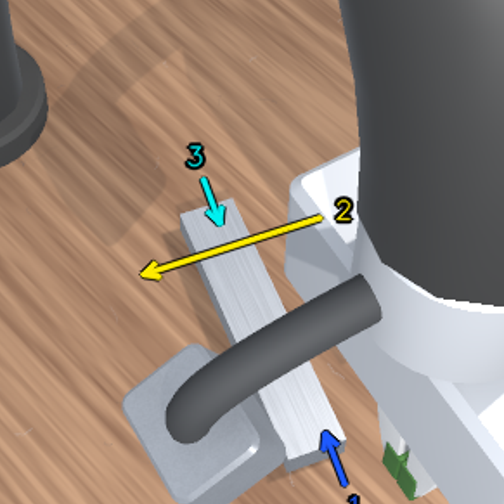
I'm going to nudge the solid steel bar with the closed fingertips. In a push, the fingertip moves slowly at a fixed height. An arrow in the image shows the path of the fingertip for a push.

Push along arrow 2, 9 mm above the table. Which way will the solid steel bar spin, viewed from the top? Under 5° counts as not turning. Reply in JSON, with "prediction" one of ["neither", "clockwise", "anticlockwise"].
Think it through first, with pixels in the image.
The push goes from (319, 218) to (143, 274).
In the image, it goes mostly left.
The center of mass is at (258, 328).
The push's line passes above the center of mass.
Pushing left, above the center of mass, turns it counterclockwise.
Answer: {"prediction": "anticlockwise"}
